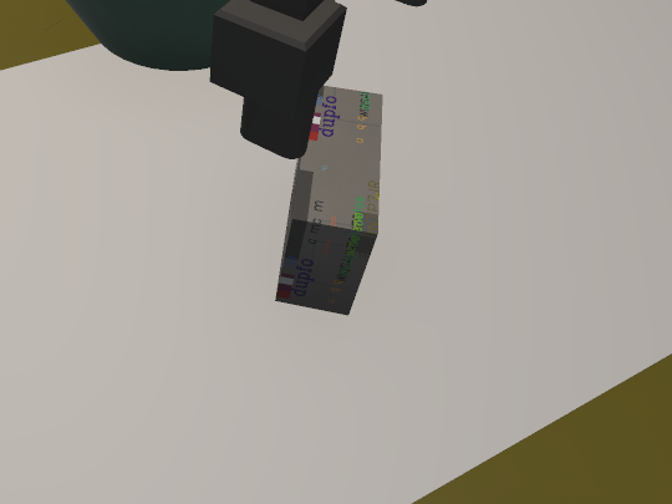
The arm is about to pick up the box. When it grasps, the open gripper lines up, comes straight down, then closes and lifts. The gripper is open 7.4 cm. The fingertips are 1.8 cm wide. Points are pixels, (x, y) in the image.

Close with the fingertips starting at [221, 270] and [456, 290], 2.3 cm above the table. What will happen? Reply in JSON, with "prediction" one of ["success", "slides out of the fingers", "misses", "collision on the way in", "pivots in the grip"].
{"prediction": "success"}
